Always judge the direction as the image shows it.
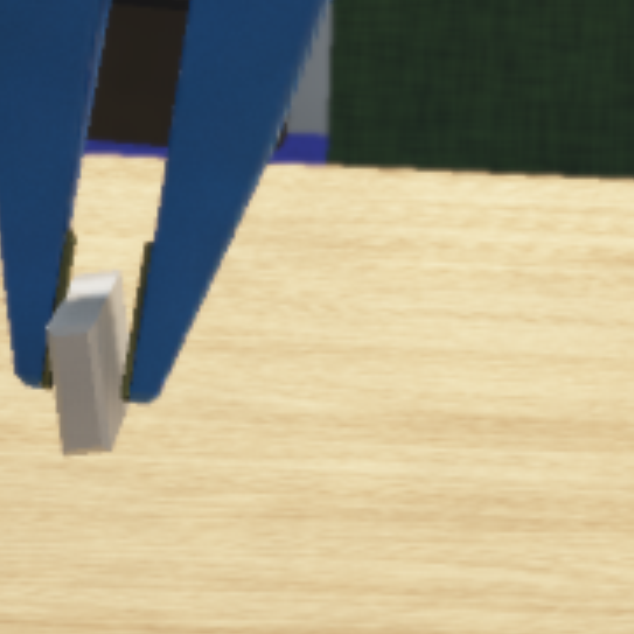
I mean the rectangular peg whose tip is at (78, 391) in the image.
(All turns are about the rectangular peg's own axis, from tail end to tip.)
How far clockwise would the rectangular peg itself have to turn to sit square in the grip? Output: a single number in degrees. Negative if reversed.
16
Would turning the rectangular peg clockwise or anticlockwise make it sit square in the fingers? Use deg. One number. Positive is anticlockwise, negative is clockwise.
-16
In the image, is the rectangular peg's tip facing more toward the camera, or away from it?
toward
